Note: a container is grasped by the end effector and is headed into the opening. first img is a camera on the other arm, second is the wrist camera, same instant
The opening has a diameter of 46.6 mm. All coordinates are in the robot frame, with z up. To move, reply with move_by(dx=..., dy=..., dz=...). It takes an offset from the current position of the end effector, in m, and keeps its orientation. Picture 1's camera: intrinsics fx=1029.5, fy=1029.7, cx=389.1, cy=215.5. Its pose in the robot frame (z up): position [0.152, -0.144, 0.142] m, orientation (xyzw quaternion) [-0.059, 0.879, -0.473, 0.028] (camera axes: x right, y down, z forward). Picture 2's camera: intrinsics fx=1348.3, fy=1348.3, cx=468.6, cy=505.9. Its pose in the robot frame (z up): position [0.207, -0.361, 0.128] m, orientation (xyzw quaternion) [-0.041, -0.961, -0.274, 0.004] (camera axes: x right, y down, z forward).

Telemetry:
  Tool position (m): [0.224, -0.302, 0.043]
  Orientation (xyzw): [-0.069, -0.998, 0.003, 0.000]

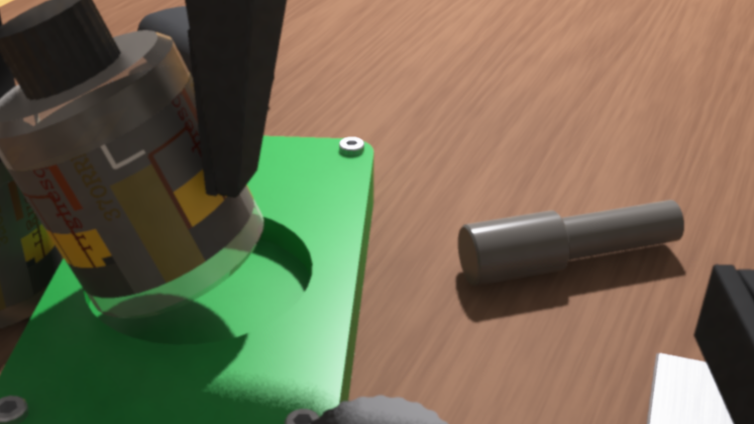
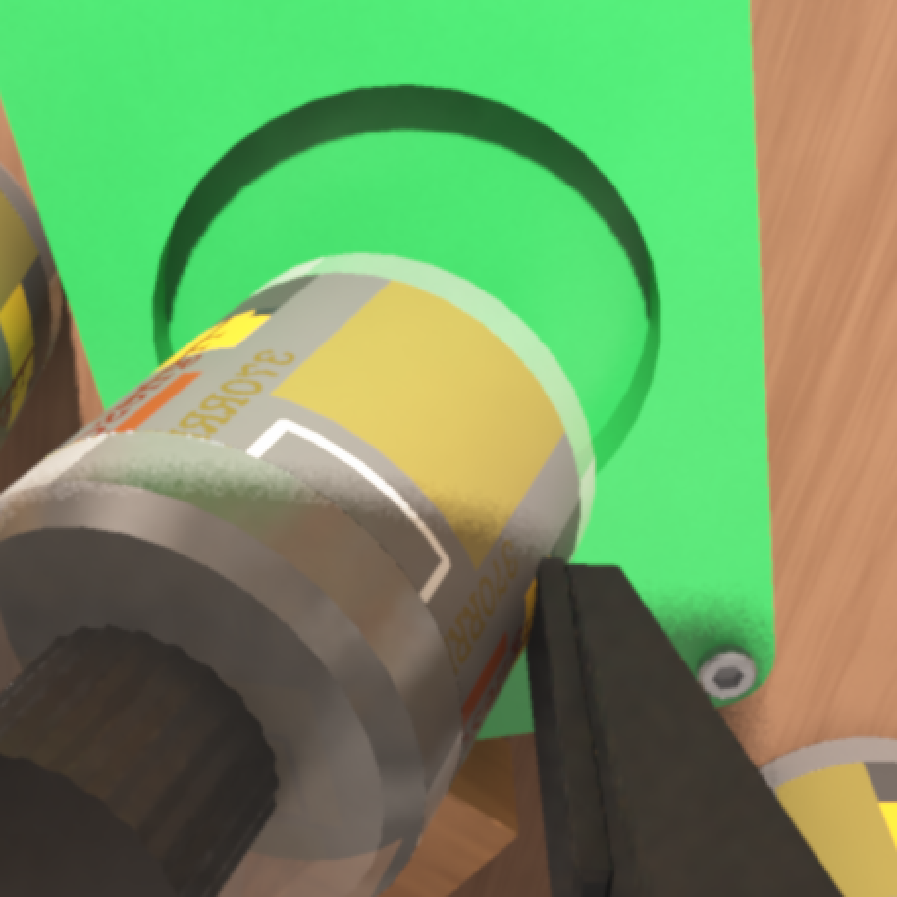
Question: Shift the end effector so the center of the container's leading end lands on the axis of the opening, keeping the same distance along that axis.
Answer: move_by(dx=-0.001, dy=-0.007, dz=0.000)
